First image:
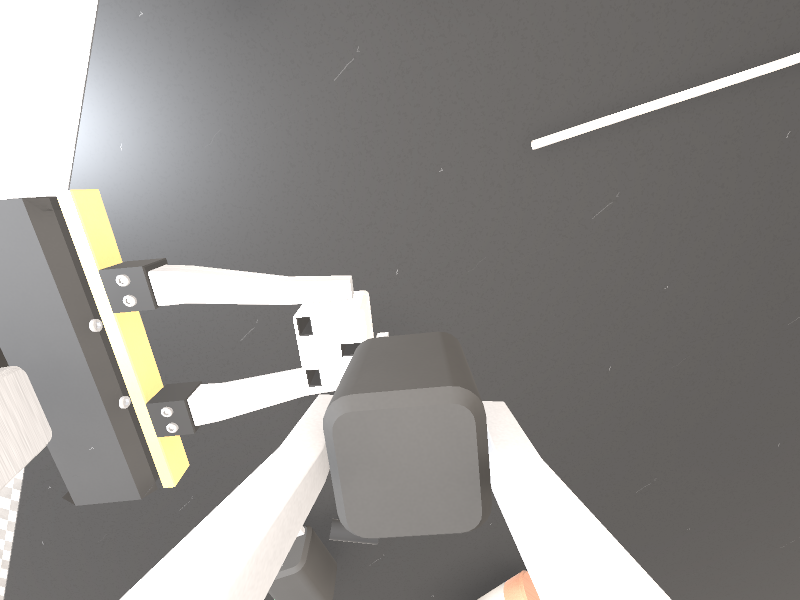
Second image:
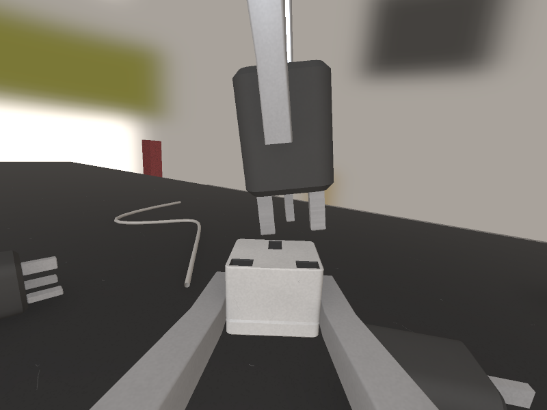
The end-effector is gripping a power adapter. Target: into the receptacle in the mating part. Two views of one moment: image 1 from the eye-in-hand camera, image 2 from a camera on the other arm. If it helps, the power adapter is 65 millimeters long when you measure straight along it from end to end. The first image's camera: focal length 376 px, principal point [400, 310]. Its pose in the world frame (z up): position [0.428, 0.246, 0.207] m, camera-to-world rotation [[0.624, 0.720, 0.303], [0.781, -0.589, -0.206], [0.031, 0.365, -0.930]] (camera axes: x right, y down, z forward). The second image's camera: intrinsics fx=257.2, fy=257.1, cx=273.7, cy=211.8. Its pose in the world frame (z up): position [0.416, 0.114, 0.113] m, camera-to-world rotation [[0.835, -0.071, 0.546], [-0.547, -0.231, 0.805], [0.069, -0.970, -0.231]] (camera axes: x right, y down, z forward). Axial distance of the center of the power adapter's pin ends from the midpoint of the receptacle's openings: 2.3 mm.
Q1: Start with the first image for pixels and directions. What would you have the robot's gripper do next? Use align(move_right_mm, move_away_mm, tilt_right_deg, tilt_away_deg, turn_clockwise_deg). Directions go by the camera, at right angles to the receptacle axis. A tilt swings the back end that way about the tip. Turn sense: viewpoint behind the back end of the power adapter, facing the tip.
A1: align(-30.4, -1.1, 4, 6, 2)
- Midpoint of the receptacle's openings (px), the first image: [333, 351]
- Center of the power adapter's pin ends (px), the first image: [411, 365]
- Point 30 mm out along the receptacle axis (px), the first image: [319, 393]
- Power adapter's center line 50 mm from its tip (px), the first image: [409, 435]
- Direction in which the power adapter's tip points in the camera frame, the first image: [0.04, -0.22, 0.98]
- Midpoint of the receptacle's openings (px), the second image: [274, 252]
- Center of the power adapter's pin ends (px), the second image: [291, 224]
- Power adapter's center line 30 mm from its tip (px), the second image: [286, 160]
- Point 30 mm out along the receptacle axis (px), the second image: [277, 170]
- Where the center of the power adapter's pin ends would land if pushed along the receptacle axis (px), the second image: [291, 228]
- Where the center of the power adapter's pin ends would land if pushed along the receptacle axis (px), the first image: [411, 362]
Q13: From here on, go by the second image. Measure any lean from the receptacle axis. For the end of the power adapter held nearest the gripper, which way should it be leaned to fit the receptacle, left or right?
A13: right
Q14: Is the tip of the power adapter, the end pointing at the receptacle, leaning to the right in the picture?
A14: Yes
